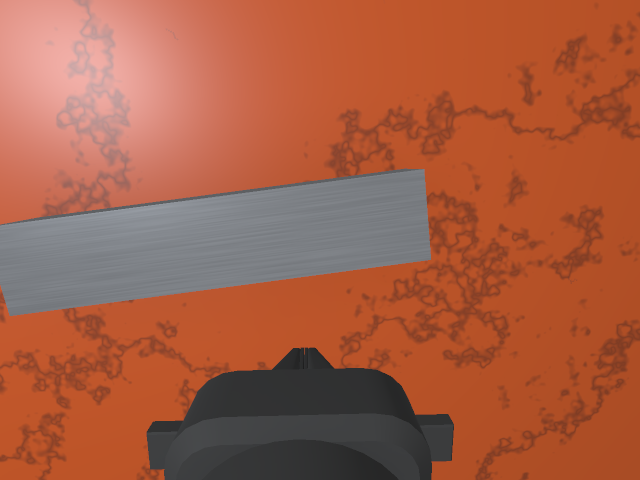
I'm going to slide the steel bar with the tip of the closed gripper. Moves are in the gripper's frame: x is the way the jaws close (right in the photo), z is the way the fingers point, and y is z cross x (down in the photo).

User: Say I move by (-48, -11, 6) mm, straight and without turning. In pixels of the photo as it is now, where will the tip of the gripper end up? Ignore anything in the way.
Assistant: (197, 331)

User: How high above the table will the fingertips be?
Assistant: 18 mm

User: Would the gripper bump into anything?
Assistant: No.

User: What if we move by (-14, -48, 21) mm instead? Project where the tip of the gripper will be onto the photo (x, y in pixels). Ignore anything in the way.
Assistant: (274, 243)
